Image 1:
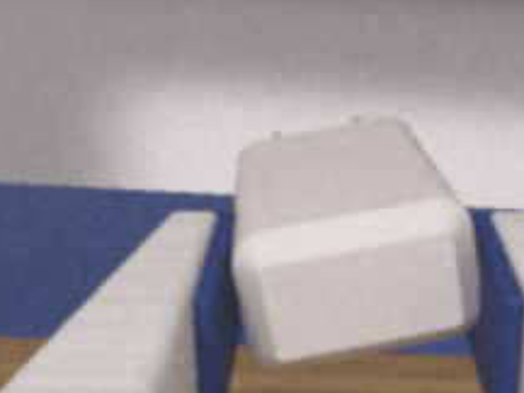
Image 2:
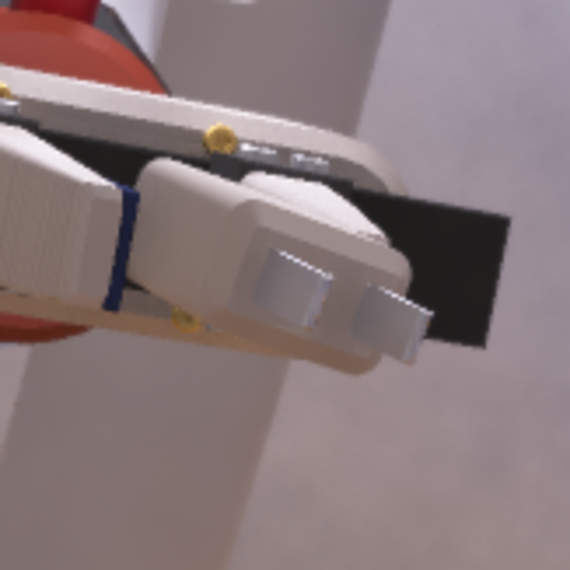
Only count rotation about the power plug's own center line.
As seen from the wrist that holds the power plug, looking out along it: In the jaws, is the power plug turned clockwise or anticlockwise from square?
anticlockwise
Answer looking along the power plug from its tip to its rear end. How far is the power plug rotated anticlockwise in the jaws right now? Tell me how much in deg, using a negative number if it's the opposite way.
-10
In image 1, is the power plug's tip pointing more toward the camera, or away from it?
away
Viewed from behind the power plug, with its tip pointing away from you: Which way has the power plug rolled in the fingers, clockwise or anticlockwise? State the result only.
anticlockwise
